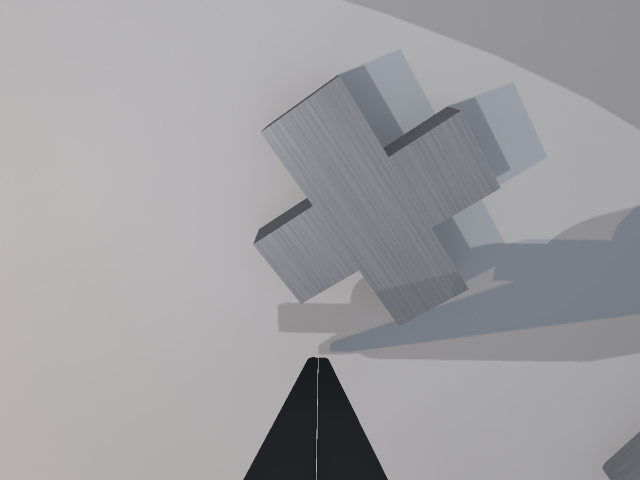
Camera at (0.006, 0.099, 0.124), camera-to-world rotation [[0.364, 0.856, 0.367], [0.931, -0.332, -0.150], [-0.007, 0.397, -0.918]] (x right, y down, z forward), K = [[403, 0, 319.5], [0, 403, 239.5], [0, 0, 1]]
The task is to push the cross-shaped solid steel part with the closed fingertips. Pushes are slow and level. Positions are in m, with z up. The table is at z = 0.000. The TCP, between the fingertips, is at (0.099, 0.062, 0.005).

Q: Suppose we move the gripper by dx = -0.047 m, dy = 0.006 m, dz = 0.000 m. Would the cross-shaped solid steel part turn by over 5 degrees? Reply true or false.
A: true
